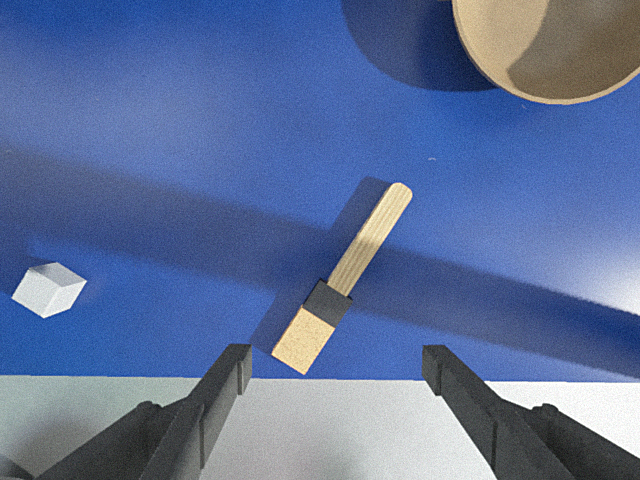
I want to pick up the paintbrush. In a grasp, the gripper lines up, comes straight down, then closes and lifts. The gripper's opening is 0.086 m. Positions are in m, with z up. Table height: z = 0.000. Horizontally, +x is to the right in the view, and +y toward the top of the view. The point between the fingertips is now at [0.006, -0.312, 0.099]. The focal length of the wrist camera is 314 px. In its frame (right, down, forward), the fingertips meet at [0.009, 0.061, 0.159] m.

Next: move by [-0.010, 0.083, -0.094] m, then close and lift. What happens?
A finger hits the paintbrush on the way in.

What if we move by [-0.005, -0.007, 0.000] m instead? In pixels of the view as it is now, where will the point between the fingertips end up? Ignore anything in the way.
[327, 372]

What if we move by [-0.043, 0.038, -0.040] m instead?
[264, 271]

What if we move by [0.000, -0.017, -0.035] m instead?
[333, 360]

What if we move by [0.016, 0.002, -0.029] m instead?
[361, 334]
